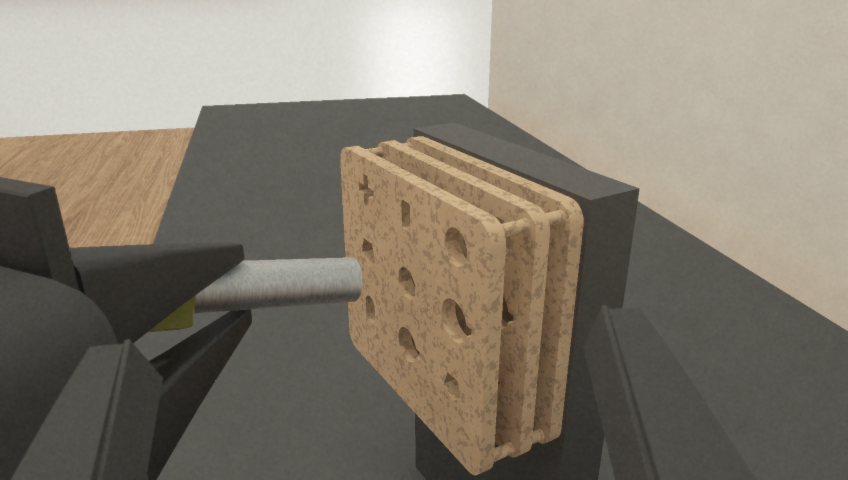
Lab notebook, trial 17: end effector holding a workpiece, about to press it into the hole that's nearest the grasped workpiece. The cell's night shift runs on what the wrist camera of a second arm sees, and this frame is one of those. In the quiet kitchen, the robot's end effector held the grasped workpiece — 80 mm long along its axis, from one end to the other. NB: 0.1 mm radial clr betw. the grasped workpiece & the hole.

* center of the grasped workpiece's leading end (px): (352, 279)
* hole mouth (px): (455, 247)
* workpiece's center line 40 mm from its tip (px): (236, 285)
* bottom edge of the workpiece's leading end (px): (354, 301)
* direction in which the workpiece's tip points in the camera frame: [0.84, -0.01, 0.55]
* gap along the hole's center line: 44 mm
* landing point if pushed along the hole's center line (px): (457, 252)
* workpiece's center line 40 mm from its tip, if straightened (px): (237, 309)

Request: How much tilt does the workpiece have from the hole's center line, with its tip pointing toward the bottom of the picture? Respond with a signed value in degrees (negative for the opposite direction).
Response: 10.4

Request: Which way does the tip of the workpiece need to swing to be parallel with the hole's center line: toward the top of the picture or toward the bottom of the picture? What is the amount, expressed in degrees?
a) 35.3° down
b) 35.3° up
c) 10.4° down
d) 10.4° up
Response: d

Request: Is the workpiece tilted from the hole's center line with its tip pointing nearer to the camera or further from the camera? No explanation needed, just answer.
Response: further

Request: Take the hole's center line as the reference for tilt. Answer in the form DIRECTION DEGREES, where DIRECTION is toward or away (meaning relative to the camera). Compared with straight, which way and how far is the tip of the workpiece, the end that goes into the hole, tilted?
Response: away 5.8

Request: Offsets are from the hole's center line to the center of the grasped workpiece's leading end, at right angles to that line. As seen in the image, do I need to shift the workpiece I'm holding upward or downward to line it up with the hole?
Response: upward
